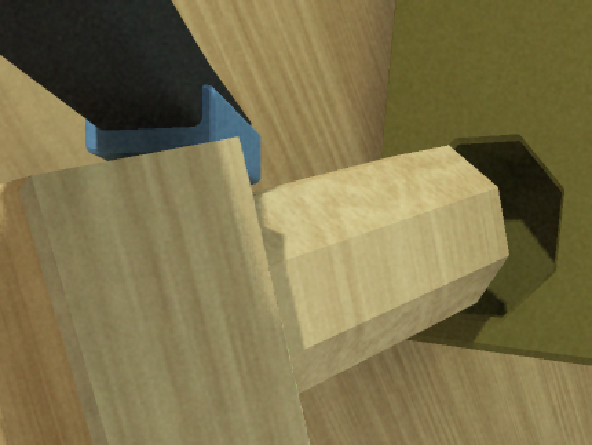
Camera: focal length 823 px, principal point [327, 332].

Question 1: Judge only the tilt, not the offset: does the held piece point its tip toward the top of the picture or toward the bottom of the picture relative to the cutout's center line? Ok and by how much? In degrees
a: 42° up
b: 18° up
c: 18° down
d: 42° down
b
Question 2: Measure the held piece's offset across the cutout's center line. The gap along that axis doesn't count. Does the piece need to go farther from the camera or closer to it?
Closer to the camera, by 1.7 mm.
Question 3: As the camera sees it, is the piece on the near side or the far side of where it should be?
the far side
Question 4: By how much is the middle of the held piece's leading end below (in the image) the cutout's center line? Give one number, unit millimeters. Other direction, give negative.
+1.4
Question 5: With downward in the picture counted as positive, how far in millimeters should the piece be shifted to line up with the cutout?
-1.4 mm
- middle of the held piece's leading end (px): [436, 228]
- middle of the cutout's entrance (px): [476, 228]
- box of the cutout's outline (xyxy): [406, 140, 557, 316]
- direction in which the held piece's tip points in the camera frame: [0.67, -0.30, 0.68]
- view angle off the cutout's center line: 34°
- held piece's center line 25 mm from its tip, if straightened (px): [344, 211]
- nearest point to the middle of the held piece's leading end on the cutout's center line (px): [445, 222]
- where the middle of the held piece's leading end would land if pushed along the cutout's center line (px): [467, 234]
